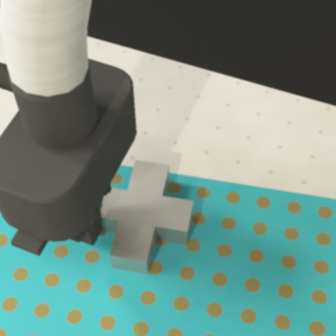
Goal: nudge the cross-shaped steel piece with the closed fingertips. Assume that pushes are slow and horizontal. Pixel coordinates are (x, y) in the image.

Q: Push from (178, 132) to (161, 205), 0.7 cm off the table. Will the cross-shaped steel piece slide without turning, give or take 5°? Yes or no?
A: No

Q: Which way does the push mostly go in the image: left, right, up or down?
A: down
